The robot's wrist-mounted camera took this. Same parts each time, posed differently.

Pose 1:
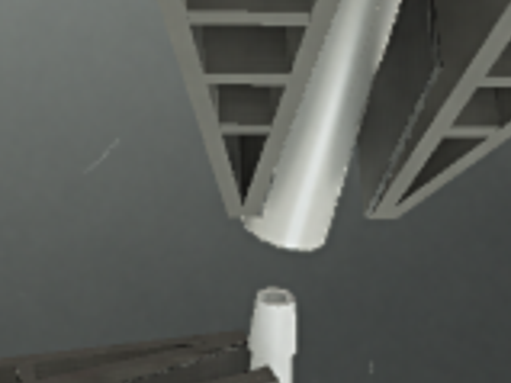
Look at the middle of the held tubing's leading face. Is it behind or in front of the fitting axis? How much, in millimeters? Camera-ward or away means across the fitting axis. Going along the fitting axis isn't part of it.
5 mm behind
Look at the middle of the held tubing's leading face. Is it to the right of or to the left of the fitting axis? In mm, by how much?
0 mm
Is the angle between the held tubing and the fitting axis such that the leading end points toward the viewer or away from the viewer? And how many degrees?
2° toward
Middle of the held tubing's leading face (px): (282, 230)

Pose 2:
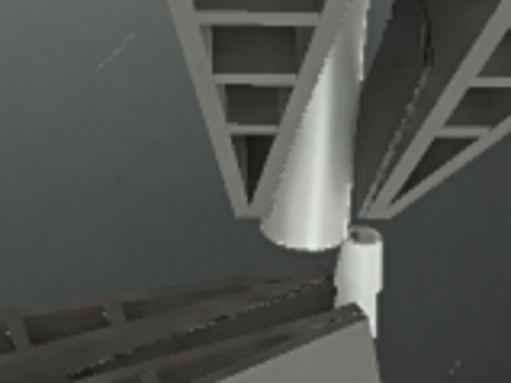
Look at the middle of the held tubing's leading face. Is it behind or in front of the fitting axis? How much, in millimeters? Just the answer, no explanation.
1 mm in front
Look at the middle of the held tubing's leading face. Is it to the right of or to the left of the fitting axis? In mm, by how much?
7 mm left
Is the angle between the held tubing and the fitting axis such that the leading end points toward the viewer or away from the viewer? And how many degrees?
6° toward
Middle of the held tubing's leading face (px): (303, 231)

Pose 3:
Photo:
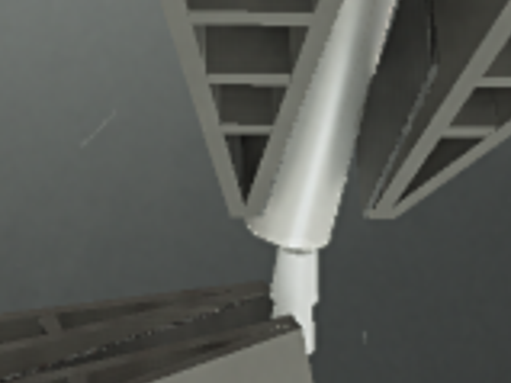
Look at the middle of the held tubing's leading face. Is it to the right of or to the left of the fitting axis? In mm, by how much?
2 mm left
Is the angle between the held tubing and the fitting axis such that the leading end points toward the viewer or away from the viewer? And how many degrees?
4° toward
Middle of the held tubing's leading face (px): (285, 231)

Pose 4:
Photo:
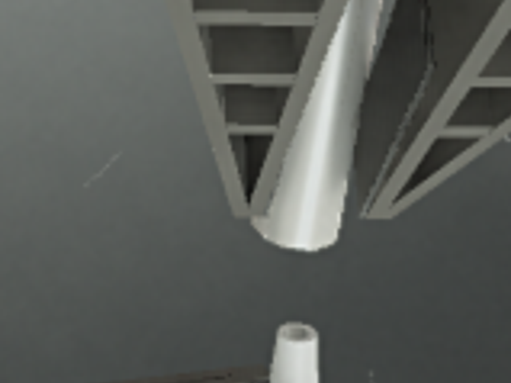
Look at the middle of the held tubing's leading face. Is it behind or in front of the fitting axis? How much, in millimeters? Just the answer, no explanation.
9 mm behind
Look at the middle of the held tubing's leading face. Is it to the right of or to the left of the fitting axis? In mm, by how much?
1 mm left
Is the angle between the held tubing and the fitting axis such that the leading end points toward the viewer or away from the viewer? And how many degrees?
2° away
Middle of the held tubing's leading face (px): (294, 229)

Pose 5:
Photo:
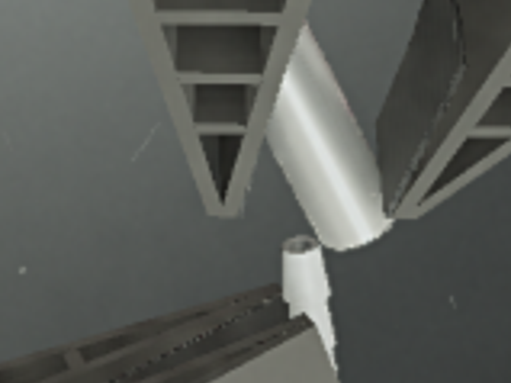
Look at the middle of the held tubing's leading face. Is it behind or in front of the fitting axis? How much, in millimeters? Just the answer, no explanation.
1 mm behind
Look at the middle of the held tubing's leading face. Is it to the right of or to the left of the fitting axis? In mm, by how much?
7 mm right
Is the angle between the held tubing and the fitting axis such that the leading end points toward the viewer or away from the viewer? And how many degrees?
3° away
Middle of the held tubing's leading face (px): (359, 223)

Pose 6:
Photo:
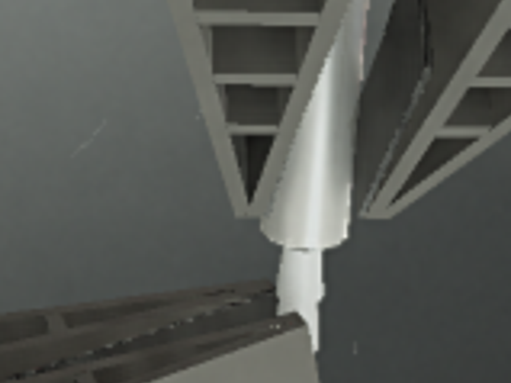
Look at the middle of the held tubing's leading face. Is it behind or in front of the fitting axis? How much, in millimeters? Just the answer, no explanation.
0 mm
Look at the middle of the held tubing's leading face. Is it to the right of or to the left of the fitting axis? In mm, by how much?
0 mm
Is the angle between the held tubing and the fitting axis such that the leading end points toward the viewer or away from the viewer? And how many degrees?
0°
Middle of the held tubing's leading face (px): (303, 231)

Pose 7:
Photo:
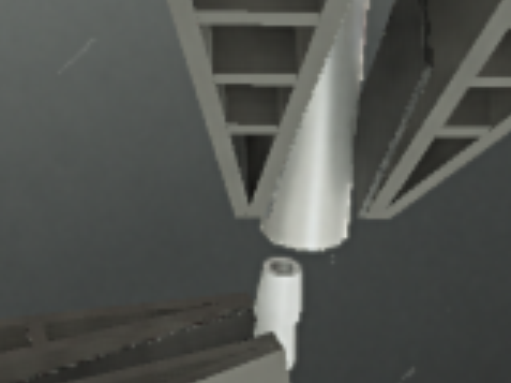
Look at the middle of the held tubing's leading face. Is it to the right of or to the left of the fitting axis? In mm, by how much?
2 mm right
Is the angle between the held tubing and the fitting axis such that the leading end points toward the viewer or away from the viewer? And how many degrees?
6° toward
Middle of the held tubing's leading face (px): (303, 231)

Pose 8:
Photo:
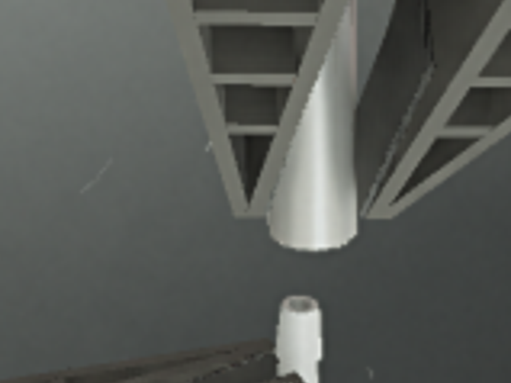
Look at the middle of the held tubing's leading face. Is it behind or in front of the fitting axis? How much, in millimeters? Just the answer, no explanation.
1 mm behind
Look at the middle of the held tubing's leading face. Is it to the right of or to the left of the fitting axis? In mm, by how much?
1 mm right
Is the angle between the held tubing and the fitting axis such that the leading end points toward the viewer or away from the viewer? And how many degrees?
1° toward
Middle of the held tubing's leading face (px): (312, 232)
